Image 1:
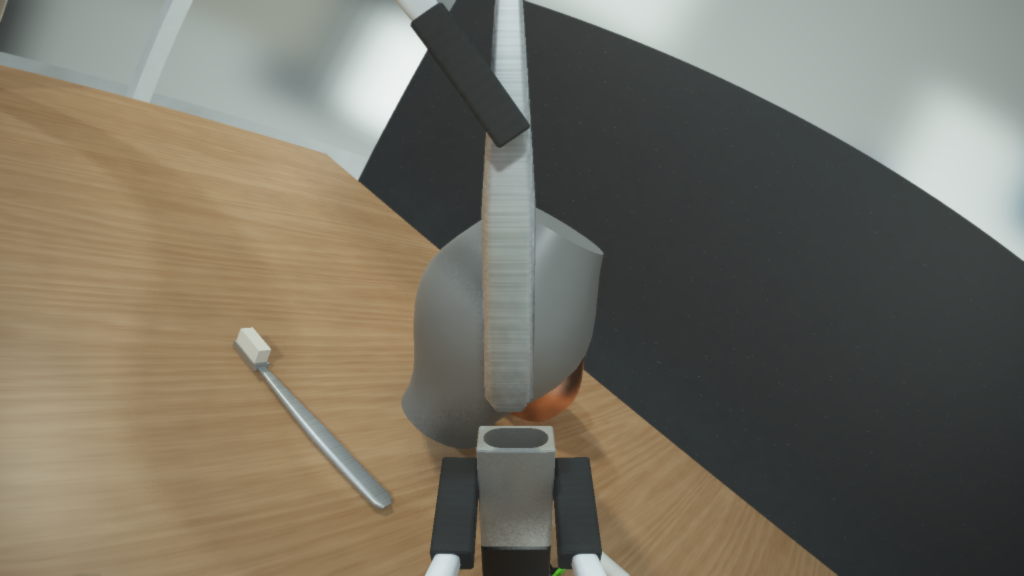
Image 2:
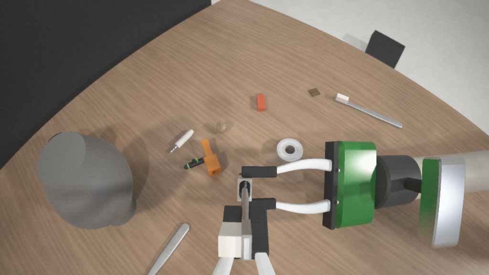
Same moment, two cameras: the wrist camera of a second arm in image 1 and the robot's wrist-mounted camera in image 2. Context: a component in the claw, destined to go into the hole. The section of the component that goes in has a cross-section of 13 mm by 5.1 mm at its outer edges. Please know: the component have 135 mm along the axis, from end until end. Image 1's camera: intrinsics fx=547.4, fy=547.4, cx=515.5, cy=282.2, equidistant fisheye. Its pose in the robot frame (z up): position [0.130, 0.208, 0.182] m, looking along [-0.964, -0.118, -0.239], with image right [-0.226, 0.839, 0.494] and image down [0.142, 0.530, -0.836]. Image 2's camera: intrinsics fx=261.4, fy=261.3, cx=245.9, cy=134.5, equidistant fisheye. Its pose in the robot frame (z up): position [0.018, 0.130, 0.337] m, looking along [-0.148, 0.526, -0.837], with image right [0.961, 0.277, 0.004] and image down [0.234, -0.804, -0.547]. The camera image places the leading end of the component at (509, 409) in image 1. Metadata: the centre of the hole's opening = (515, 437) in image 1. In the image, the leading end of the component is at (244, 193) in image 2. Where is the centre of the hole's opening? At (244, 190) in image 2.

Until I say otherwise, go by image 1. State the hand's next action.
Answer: It's lined up and straight, so push it straight in.
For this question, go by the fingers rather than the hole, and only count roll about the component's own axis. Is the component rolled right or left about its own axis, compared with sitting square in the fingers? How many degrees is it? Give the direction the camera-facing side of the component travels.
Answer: 0°
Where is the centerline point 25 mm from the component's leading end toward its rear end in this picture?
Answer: (508, 323)
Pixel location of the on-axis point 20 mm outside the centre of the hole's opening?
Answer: (515, 374)
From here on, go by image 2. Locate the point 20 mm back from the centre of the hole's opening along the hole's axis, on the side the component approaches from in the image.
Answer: (244, 193)
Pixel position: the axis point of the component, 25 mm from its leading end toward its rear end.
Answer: (244, 198)
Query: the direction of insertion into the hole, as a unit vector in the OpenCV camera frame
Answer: [-0.01, 0.06, 1.00]
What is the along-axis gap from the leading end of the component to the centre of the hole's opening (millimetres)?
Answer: 9.3 mm
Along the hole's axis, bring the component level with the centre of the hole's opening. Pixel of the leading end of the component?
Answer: (244, 192)
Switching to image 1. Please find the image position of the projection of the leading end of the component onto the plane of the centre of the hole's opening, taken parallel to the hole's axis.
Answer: (509, 437)
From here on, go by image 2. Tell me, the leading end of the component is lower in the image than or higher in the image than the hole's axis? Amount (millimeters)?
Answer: lower, 1.8 mm
